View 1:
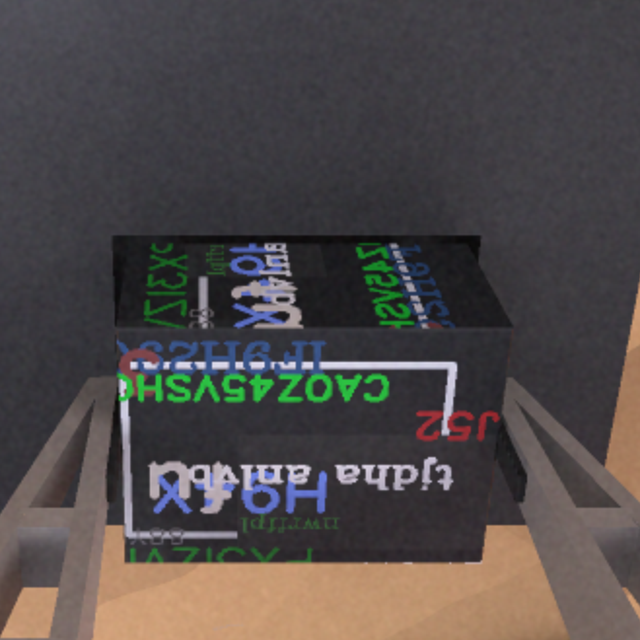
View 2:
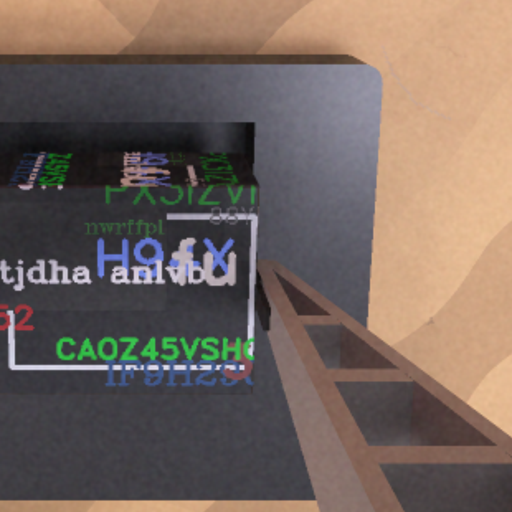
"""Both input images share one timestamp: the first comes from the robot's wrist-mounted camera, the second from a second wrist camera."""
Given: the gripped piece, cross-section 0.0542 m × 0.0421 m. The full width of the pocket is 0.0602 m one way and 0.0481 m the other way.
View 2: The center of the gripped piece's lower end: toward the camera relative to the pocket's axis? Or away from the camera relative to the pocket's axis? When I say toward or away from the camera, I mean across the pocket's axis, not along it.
Away
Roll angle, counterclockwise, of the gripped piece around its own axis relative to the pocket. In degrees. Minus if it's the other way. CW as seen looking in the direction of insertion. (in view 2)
0.0
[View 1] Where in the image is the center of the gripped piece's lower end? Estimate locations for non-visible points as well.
(293, 352)
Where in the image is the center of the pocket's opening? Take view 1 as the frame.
(291, 359)
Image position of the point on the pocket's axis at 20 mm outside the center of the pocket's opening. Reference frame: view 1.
(304, 444)
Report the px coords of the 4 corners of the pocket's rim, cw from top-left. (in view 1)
(111, 235), (481, 235), (453, 470), (120, 470)
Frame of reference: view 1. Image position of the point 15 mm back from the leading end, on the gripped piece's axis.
(303, 415)
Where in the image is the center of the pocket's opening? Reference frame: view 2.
(115, 228)
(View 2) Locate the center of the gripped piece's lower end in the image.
(115, 244)
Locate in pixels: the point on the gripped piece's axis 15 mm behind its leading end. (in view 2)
(113, 275)
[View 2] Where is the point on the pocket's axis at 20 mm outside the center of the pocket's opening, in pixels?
(113, 267)
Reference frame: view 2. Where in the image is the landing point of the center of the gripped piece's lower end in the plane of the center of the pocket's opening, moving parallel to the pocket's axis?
(115, 241)
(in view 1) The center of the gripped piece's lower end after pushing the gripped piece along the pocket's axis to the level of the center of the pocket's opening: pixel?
(292, 344)
